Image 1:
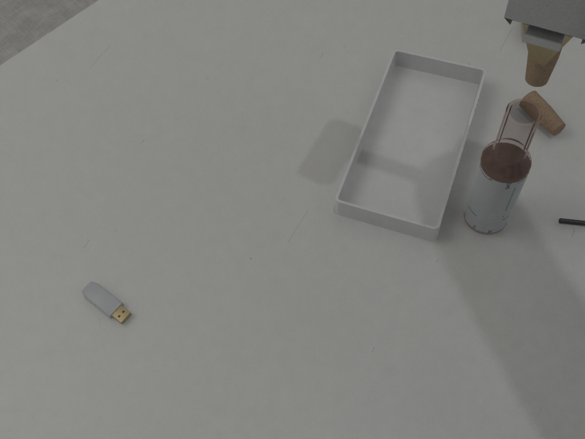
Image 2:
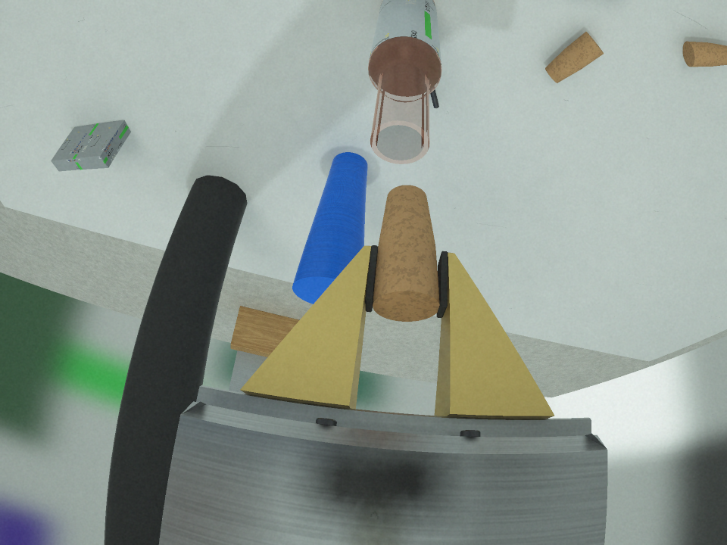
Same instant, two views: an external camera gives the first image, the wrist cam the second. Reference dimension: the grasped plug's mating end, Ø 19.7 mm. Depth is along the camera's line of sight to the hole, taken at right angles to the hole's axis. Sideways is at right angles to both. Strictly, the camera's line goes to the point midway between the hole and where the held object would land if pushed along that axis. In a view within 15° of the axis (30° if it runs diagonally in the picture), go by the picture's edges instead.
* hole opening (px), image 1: [523, 112]
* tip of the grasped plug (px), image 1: [536, 79]
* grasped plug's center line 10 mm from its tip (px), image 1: [539, 68]
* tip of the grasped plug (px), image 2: [406, 199]
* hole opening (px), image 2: [399, 143]
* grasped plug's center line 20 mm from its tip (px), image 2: [406, 241]
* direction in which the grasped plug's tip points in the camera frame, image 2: [0.07, -0.85, 0.53]
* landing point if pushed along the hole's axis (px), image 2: [409, 144]
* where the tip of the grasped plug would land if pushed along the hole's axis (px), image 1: [525, 107]
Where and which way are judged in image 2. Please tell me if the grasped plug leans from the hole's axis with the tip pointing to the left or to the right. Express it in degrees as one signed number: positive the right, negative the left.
-3
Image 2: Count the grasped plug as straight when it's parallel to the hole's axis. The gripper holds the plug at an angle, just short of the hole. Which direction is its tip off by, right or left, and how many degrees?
Left, 3 degrees
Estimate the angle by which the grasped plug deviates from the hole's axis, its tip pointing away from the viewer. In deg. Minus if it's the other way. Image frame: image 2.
3
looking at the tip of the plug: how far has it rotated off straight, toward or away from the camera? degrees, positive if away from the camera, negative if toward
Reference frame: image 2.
+3°
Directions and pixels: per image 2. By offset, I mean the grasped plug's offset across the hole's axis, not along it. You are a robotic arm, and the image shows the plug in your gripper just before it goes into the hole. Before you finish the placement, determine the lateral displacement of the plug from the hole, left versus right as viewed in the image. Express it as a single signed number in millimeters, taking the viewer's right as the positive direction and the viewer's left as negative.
+4.3 mm
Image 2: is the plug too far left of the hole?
no
